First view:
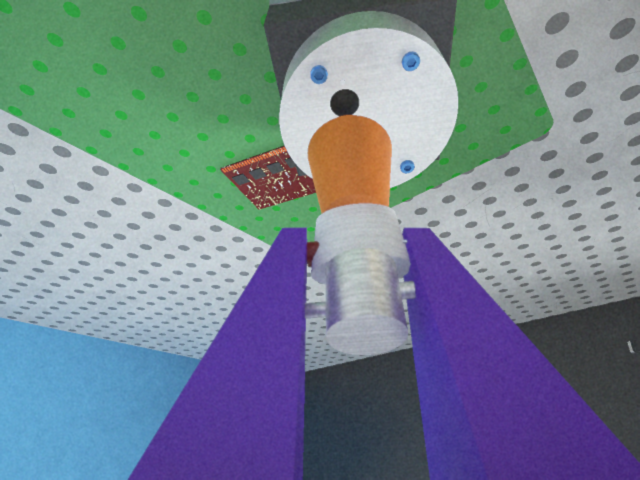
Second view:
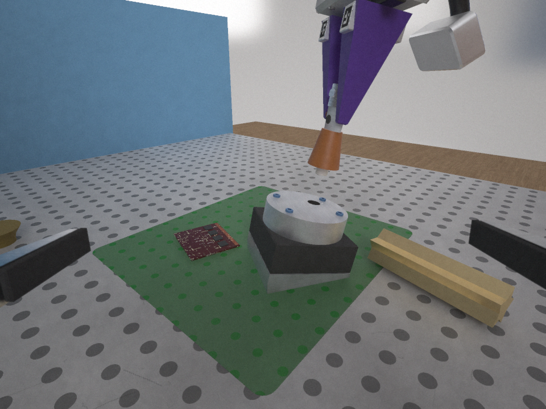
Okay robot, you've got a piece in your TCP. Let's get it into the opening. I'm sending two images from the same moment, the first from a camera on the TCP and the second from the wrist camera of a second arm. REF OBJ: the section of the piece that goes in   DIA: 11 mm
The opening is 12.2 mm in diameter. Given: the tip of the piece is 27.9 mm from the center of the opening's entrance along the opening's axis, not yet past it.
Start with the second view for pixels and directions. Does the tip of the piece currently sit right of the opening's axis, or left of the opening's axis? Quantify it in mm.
0.0 mm
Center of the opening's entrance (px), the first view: [344, 103]
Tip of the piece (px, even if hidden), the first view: [348, 141]
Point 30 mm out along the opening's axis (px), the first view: [348, 144]
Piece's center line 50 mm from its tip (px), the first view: [358, 245]
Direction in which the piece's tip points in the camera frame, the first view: [0.00, -0.73, 0.68]
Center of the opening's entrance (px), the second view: [313, 202]
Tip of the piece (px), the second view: [321, 174]
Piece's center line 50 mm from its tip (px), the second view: [335, 118]
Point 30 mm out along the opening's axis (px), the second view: [321, 172]
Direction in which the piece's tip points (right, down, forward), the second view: [-0.19, 0.92, 0.34]
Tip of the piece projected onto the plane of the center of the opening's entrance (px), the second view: [313, 202]
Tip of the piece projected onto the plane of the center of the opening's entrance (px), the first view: [344, 103]
